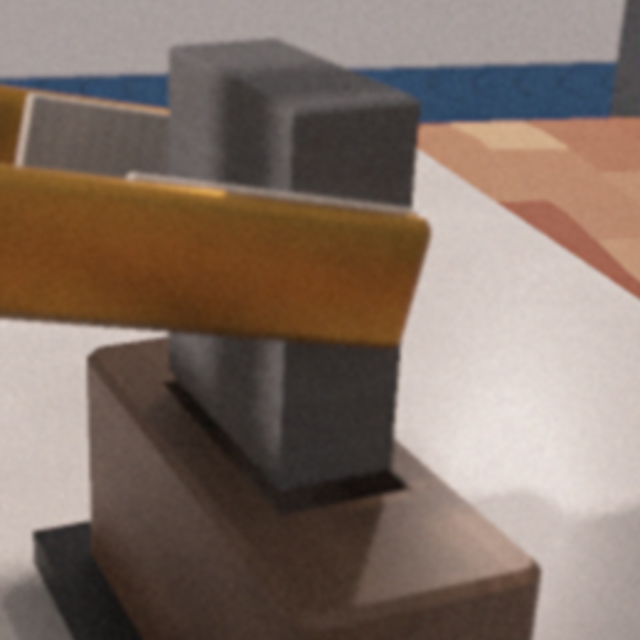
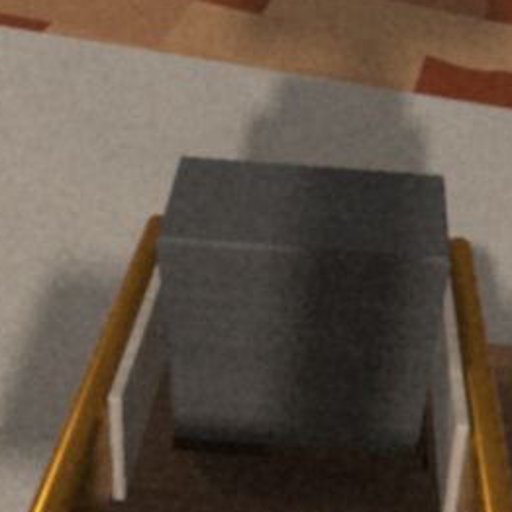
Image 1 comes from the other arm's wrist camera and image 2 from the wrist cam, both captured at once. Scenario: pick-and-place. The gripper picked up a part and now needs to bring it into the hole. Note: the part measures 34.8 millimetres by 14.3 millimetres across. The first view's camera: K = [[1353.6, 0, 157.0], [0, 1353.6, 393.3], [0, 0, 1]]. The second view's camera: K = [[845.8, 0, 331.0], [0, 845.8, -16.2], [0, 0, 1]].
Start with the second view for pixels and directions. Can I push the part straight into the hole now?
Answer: Yes. It's lined up and straight, so push it straight in.
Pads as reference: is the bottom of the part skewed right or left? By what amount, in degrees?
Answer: 0°
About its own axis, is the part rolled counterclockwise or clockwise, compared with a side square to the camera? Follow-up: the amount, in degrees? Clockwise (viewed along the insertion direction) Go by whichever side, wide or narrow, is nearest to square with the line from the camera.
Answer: 3° clockwise
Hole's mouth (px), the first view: (277, 431)
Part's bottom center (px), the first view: (271, 418)
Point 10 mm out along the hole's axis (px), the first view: (280, 358)
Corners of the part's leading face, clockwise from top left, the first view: (173, 373), (264, 359), (385, 470), (280, 490)
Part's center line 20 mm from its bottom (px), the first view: (277, 266)
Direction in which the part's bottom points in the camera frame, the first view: [0.00, 0.90, 0.43]
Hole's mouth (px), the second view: (303, 404)
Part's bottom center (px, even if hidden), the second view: (299, 401)
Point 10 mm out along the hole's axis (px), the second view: (305, 365)
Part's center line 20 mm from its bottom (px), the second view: (302, 319)
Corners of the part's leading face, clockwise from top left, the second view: (196, 353), (408, 370), (410, 454), (179, 435)
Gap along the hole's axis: 2 mm
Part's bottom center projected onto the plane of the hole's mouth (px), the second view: (298, 407)
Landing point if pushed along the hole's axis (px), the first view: (271, 430)
